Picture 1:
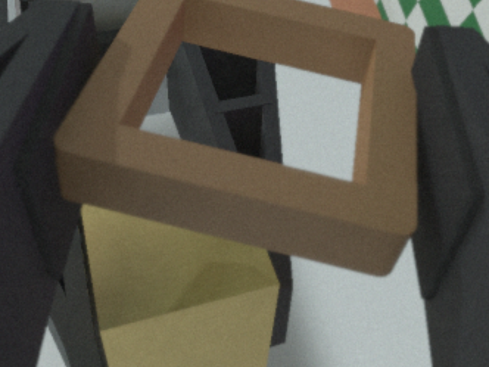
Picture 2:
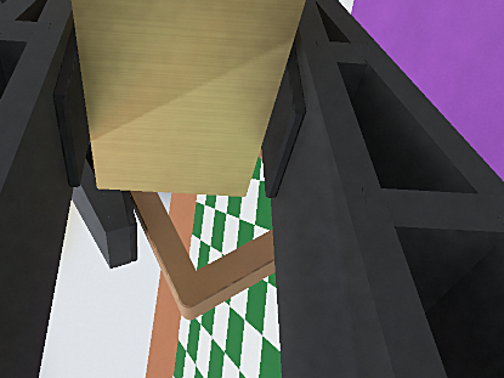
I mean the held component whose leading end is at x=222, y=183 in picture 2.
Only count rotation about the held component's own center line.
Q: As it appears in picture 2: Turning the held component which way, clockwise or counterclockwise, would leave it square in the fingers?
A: clockwise
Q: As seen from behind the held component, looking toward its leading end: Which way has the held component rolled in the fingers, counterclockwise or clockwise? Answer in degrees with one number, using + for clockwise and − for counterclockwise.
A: +9
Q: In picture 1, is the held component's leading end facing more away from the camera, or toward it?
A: away
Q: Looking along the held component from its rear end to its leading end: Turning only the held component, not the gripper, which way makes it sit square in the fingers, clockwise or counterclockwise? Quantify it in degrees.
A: 9° counterclockwise
